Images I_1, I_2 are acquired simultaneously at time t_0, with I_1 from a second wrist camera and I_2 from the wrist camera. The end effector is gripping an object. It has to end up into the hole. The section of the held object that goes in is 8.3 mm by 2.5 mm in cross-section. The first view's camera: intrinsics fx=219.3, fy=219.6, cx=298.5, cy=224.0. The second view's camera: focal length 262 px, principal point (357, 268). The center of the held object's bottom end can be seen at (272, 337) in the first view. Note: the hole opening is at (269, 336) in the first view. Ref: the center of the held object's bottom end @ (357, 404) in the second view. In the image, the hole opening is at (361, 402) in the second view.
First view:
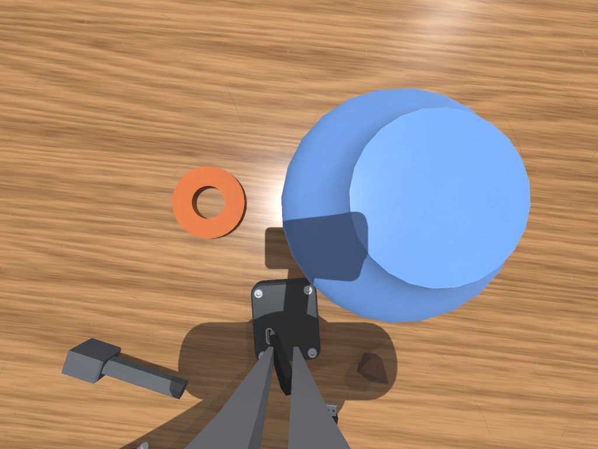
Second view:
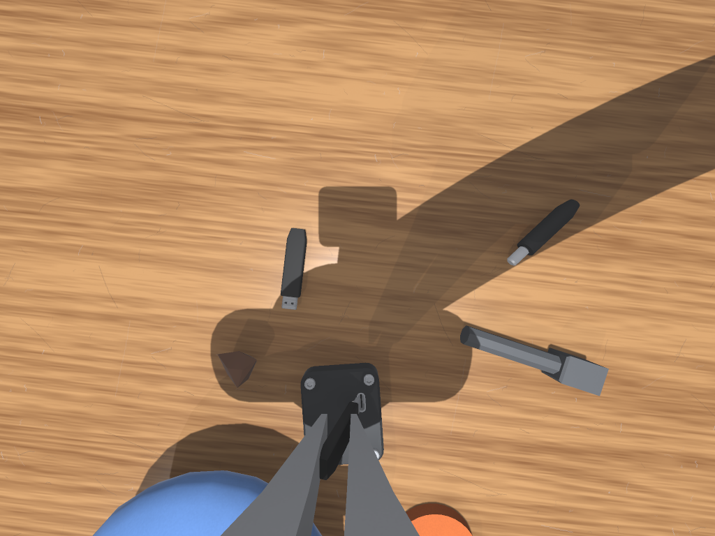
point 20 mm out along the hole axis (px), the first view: (264, 354)
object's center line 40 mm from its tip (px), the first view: (286, 379)
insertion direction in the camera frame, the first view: [0.00, 0.00, 1.00]
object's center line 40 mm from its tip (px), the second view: (327, 459)
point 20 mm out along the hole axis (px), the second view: (362, 425)
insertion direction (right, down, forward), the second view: [0.00, 0.00, 1.00]
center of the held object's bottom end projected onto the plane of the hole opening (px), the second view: (357, 402)
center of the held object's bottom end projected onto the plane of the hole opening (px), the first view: (272, 335)
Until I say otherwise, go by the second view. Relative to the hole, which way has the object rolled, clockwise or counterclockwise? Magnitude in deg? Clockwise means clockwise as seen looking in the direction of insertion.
clockwise, 4°
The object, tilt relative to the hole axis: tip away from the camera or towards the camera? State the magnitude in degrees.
towards, 1°
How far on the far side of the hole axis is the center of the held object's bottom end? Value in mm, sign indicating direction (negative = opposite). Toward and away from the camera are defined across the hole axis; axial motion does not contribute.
0.2
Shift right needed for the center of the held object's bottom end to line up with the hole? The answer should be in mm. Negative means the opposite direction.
1.9
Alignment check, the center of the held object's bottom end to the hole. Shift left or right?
right
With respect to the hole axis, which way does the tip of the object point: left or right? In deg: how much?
right, 16°
